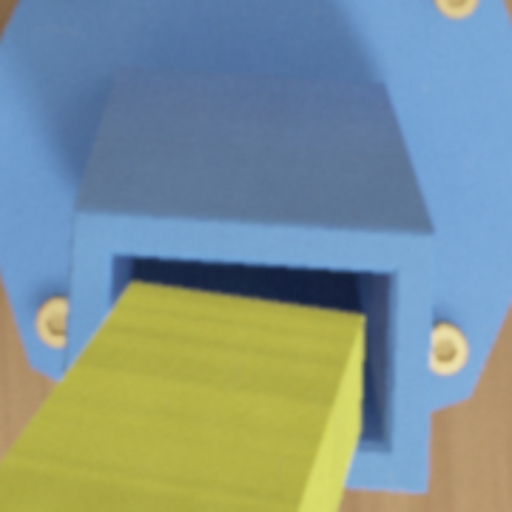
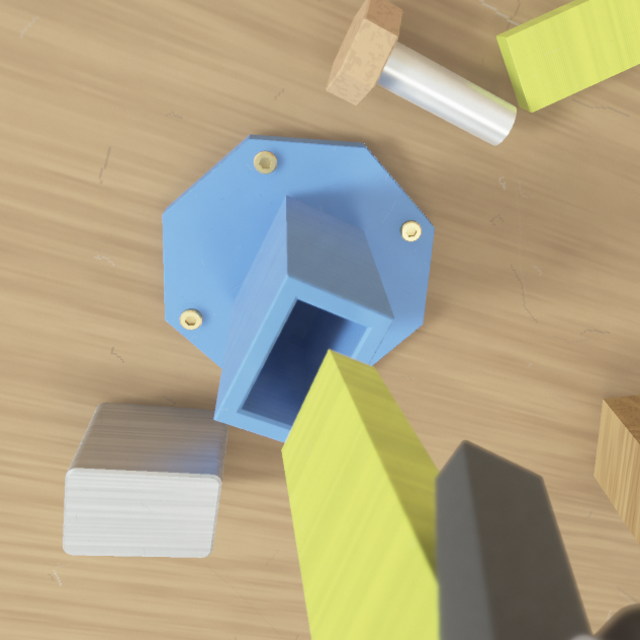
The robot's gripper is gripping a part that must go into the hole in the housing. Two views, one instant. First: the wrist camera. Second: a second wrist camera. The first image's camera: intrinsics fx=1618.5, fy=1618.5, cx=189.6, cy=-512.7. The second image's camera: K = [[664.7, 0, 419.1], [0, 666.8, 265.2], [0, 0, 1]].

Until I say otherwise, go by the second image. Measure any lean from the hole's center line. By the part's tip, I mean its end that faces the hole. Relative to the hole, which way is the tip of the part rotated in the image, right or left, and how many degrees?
Left, 5 degrees
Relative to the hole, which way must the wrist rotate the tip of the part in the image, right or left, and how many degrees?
Right, 5 degrees
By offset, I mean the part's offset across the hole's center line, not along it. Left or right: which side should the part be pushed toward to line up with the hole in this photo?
left
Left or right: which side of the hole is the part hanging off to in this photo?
right
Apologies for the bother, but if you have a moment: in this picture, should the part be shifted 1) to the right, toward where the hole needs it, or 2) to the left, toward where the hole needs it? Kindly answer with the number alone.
2
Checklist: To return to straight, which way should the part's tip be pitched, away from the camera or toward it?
The tip should be pitched 10° toward the camera.
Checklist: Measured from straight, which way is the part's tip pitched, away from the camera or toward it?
The tip is pitched 10° away from the camera.
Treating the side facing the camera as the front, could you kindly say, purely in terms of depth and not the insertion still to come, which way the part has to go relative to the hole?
Toward the front
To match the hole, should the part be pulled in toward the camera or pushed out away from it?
Pulled in
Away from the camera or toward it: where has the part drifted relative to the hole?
Away from it
